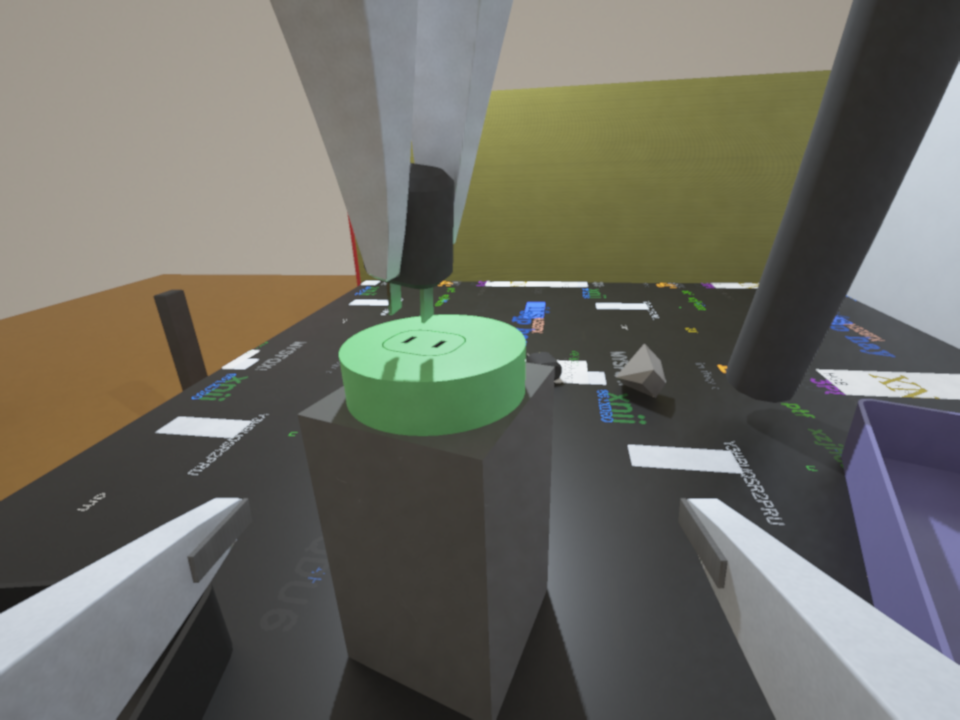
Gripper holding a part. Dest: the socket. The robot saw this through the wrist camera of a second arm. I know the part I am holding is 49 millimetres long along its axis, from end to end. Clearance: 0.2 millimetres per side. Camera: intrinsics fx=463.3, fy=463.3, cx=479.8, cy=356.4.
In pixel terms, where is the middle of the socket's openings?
[424, 341]

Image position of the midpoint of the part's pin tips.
[411, 315]

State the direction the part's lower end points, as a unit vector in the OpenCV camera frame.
[-0.05, 0.82, 0.57]

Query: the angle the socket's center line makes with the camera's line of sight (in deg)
70 deg

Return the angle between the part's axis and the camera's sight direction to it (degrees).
60 deg

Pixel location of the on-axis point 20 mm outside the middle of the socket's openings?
[419, 288]

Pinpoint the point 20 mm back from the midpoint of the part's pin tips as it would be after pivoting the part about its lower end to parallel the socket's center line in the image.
[405, 258]

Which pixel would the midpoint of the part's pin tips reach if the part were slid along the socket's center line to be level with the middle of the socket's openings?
[413, 345]

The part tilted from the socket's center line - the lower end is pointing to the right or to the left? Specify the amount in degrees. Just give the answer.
left, 3 deg

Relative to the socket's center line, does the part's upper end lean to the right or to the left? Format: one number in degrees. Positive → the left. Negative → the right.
-3

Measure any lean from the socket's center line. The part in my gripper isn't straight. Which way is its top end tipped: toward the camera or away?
Toward the camera.

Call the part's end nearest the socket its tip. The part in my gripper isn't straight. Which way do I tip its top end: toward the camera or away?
Away from the camera.

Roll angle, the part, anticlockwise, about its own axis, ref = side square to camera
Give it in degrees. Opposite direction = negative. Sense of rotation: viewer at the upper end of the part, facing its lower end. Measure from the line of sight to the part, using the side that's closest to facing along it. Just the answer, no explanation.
-31

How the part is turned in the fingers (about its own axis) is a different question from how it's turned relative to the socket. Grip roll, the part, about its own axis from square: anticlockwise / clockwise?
anticlockwise

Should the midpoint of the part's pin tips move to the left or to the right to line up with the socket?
right

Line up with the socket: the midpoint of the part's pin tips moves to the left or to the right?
right

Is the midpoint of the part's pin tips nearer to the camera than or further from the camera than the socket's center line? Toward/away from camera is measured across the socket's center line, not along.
nearer

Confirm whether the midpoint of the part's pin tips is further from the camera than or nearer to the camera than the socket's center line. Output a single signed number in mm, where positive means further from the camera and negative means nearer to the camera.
-2.8

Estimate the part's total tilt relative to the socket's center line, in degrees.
13 deg
